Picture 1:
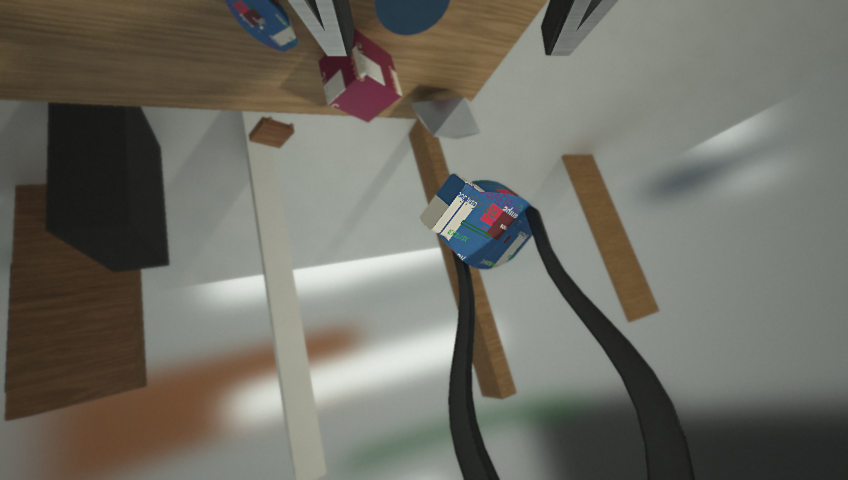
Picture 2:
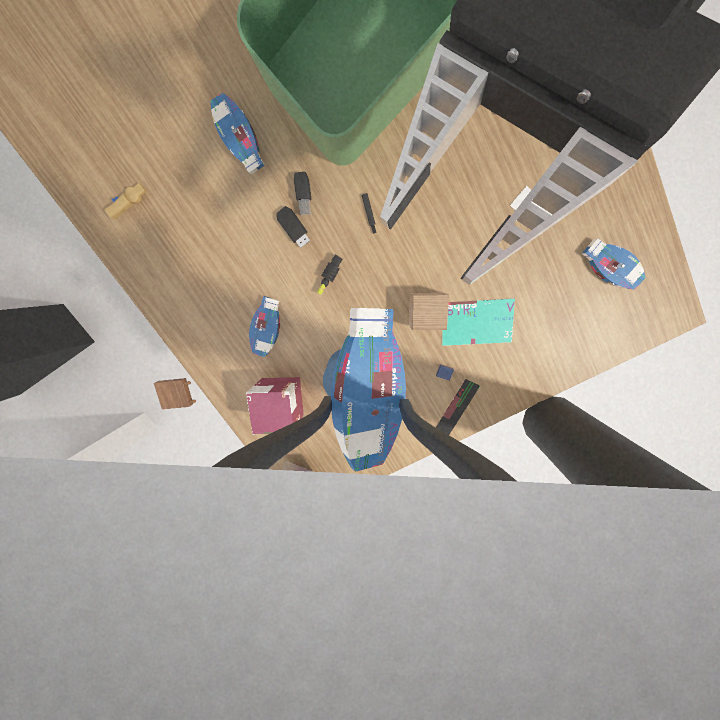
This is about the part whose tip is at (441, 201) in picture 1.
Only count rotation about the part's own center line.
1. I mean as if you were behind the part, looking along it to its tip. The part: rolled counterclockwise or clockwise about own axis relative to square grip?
Clockwise

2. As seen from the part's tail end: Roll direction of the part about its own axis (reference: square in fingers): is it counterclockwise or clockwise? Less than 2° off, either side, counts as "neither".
Clockwise
